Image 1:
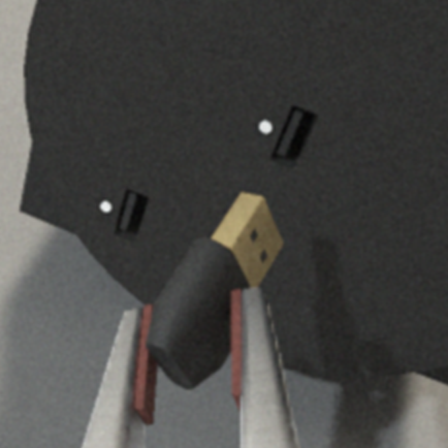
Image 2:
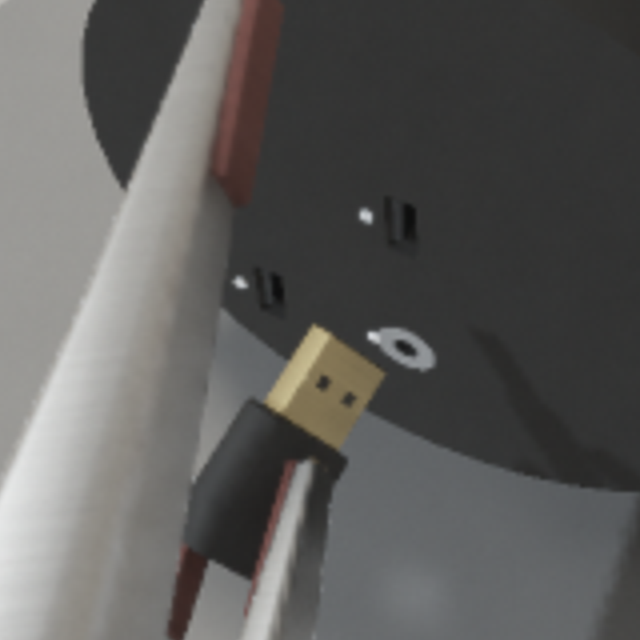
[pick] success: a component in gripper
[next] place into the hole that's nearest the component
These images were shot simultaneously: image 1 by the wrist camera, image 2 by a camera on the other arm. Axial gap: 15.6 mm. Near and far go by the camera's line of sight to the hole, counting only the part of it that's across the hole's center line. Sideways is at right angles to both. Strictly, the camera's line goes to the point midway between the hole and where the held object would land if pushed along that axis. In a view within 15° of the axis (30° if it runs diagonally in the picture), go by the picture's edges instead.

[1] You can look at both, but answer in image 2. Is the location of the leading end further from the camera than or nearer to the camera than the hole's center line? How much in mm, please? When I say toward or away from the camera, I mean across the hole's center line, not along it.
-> further, 6.8 mm
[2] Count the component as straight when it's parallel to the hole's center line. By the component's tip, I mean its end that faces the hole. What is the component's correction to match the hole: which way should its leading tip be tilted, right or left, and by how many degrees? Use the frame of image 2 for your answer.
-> Left, 2 degrees
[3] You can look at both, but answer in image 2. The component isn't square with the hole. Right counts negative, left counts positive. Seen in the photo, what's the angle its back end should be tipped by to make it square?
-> -2°
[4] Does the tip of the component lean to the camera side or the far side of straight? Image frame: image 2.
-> It leans to the camera side, by 25°.
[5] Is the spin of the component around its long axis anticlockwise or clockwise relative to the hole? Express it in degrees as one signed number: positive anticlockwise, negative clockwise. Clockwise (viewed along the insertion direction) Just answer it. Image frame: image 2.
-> +32
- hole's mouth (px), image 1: (293, 137)
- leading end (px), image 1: (263, 217)
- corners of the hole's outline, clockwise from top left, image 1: (292, 104), (319, 115), (294, 170), (269, 159)
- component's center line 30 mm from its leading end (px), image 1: (172, 363)
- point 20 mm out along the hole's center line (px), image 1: (271, 199)
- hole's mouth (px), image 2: (400, 227)
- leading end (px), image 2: (350, 347)
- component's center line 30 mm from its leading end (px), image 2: (221, 555)
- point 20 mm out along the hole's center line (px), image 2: (332, 344)
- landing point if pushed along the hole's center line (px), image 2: (402, 257)
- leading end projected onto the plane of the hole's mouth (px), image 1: (280, 169)
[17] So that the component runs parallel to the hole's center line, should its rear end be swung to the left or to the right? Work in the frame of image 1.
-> right
